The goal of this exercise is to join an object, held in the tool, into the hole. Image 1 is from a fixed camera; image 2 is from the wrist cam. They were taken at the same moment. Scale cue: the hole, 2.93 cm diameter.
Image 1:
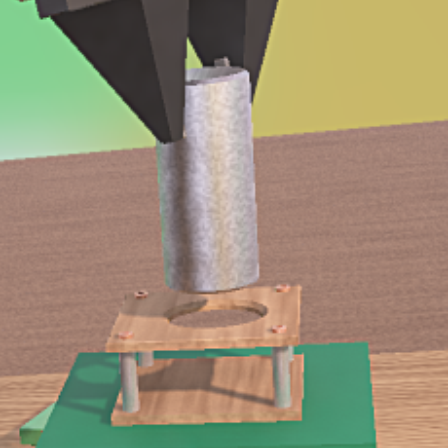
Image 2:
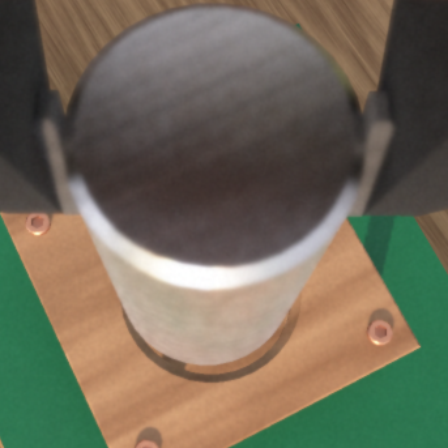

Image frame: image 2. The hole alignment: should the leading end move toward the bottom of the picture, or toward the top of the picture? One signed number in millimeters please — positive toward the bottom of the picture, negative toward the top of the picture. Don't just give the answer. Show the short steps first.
Leading end at (206, 280), hole at (210, 291)
Gap along the axis ≈ 9.9 mm
Pushed straight in, it lands at (205, 291)
Its miss has a component of 0.8 px toward the bottom of the picture
Scale that way ≈ 5.49 px/mm
Offset = 0.8 / 5.49 = 0.1 mm
Answer: -0.1
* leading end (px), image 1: (211, 283)
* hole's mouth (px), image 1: (214, 313)
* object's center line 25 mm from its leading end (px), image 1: (207, 203)
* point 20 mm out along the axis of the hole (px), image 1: (211, 250)
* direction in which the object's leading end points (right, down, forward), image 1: [0.11, 0.95, 0.30]
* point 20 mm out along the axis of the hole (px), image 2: (213, 265)
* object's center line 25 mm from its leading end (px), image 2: (208, 241)
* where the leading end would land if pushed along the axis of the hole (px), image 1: (213, 314)
